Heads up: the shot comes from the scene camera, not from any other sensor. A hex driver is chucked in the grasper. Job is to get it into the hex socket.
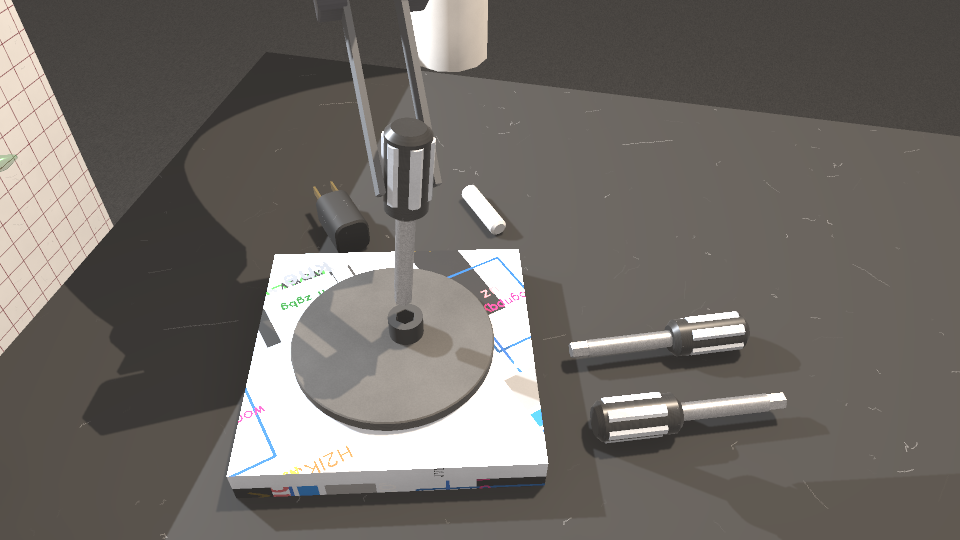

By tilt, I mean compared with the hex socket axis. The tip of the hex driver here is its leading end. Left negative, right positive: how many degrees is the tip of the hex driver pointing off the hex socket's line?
-5°
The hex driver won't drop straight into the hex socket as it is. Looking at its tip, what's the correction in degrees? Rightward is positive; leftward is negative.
+5°
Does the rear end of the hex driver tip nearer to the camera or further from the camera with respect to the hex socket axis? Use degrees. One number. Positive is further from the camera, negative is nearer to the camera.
+2
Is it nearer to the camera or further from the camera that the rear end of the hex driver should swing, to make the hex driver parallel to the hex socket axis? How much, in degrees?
nearer, 2°
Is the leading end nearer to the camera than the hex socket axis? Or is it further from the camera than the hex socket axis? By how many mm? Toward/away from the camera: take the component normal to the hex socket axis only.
further, 1 mm
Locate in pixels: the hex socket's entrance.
(405, 316)
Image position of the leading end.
(402, 300)
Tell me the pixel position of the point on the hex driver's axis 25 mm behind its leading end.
(404, 266)
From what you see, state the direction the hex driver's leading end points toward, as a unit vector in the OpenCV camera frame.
[-0.10, 0.74, 0.67]
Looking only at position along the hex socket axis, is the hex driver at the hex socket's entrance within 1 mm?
no
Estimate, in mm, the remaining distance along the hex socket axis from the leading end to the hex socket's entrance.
12 mm
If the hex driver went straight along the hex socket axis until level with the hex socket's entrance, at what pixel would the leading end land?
(404, 315)
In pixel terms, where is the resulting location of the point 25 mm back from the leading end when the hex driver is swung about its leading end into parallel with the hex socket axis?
(400, 267)
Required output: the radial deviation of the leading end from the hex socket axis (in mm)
1 mm
